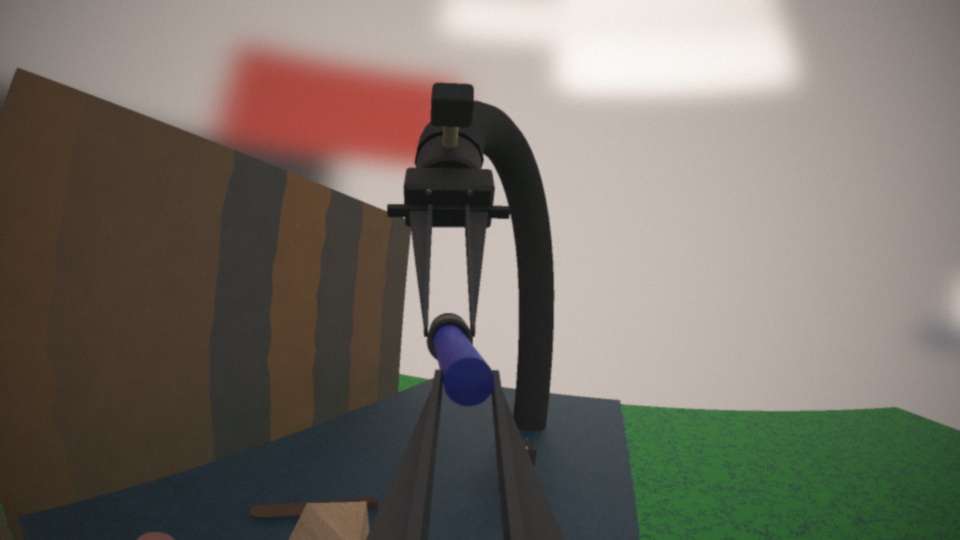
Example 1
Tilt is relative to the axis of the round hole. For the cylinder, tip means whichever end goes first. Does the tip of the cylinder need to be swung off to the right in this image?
Yes.
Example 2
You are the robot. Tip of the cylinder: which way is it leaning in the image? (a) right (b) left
b
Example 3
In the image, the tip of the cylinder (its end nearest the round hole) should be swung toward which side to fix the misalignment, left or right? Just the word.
right
